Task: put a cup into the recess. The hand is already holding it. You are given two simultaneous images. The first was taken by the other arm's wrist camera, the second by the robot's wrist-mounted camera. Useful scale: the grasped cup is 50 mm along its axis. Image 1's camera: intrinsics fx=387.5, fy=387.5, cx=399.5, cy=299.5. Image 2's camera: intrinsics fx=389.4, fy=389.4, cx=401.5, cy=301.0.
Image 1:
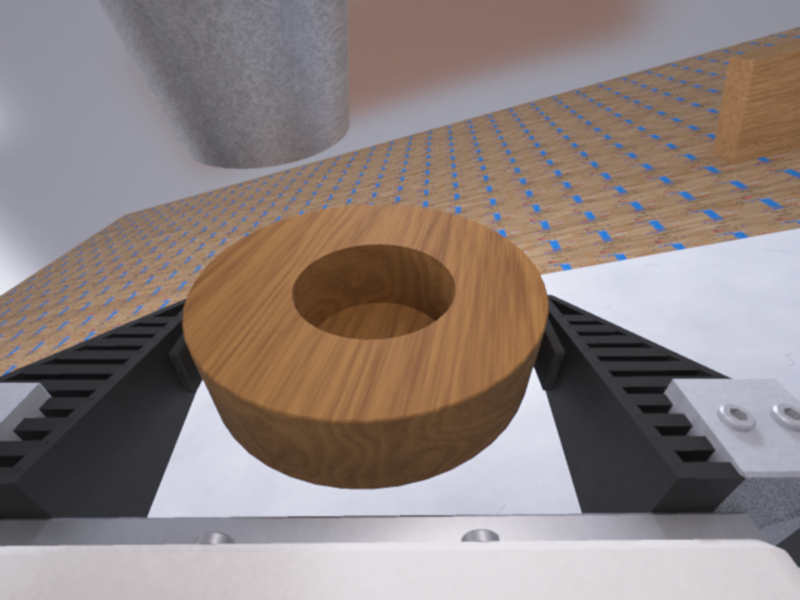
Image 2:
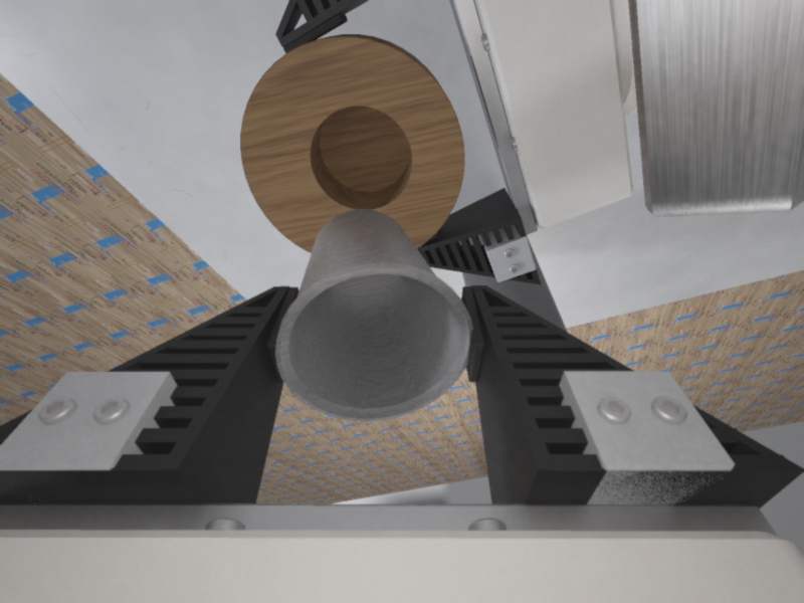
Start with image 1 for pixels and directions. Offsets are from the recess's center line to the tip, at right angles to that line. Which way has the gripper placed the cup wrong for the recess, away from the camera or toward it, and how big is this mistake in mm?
Away from the camera, 11.0 mm.

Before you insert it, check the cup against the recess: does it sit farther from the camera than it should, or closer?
Farther

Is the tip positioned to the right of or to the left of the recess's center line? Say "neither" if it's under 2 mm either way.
left

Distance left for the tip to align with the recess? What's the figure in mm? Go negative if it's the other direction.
-17.9

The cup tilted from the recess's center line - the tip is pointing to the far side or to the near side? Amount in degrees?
9° to the far side

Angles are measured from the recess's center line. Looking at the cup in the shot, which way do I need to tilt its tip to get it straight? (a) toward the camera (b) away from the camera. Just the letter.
a

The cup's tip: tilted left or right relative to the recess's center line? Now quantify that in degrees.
3° right
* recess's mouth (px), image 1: (374, 284)
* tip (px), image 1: (267, 128)
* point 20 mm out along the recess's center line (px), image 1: (370, 201)
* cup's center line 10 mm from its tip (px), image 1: (252, 70)
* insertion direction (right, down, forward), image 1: [0.00, 0.79, 0.61]
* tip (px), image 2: (362, 255)
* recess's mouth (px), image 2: (361, 162)
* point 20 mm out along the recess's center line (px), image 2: (356, 180)
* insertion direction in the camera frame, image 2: [0.00, -0.59, 0.81]
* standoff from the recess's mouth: 32.0 mm
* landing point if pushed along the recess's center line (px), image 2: (368, 215)
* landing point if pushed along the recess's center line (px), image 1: (295, 267)
